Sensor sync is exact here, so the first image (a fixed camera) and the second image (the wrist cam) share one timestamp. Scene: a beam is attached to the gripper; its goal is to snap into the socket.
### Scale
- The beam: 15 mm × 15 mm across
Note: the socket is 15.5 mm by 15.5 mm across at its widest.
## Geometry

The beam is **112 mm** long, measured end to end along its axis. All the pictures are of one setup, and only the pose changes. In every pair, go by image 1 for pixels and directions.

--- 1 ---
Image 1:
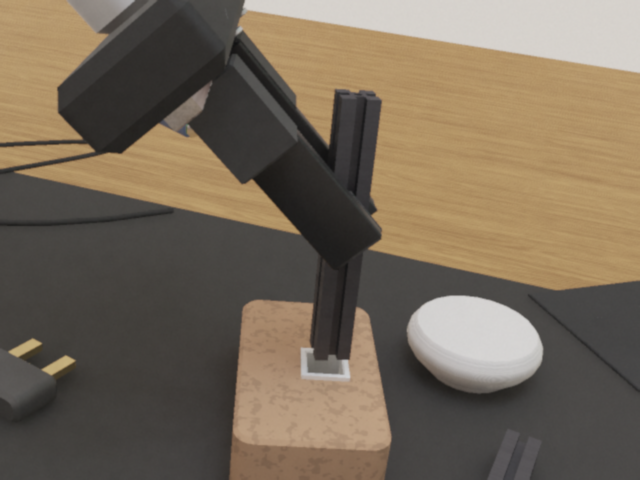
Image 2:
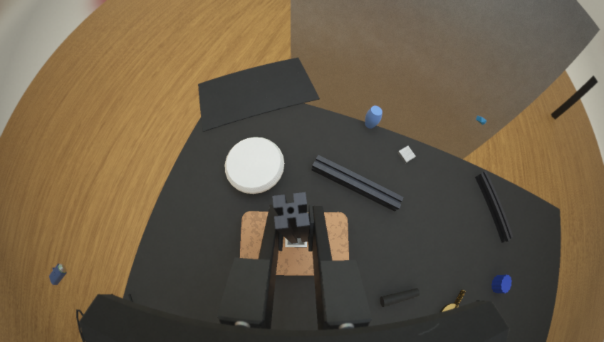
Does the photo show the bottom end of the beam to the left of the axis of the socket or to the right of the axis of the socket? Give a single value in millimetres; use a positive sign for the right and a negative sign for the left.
1.3

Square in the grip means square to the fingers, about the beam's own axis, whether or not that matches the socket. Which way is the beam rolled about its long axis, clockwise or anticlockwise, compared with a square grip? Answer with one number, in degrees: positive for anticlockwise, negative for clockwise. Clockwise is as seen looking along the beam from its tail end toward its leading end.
7

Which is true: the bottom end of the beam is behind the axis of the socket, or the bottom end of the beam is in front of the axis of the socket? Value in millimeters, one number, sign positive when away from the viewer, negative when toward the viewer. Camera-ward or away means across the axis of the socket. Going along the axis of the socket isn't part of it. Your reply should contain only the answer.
-2.3

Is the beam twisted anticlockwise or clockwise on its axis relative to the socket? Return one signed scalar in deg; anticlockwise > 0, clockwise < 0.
7

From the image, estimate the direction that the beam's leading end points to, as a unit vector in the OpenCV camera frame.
[-0.09, 0.91, 0.40]

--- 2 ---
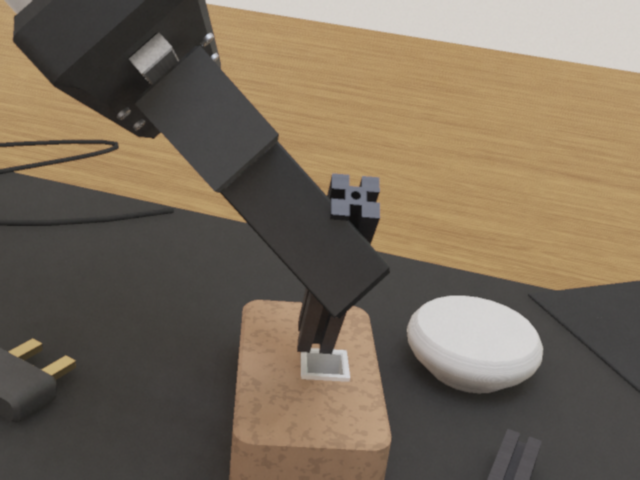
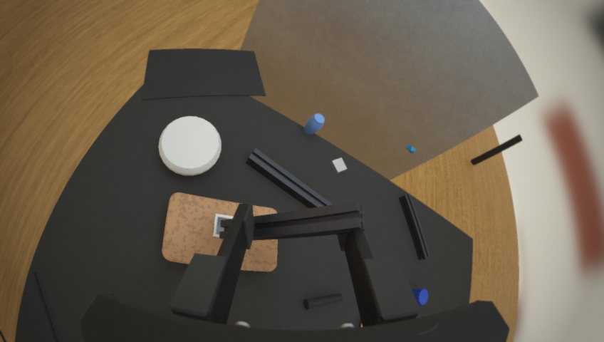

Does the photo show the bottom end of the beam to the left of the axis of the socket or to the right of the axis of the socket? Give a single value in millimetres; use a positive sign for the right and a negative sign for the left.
-5.6

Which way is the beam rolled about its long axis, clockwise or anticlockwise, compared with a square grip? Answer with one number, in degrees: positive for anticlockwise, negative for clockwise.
1

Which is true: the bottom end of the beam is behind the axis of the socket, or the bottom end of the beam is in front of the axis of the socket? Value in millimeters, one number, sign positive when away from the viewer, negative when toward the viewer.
-0.5

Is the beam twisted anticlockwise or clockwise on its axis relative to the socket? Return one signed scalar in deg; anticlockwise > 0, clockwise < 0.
0

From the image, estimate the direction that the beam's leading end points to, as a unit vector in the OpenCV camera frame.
[-0.12, 0.49, 0.86]
